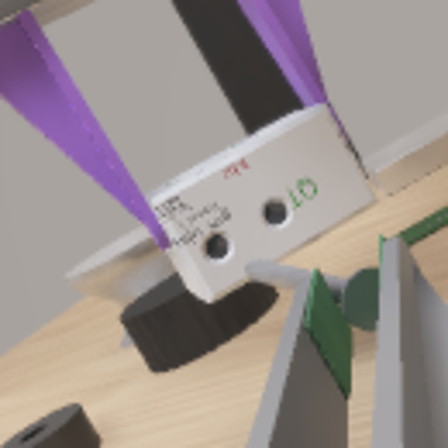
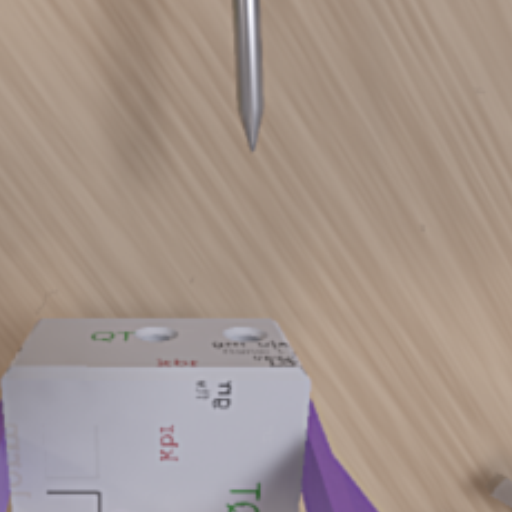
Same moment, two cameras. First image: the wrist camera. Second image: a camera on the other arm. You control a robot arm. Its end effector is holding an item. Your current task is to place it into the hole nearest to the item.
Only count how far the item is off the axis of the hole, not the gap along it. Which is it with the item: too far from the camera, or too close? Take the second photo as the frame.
Too far from the camera, 3.1 mm.
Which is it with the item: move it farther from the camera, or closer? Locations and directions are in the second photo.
Move it closer to the camera, 3.1 mm.
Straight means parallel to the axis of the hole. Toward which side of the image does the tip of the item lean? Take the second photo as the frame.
Right
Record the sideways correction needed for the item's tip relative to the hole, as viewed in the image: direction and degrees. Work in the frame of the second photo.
Left, 6°
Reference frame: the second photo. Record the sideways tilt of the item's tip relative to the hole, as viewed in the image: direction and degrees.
Right, 6°
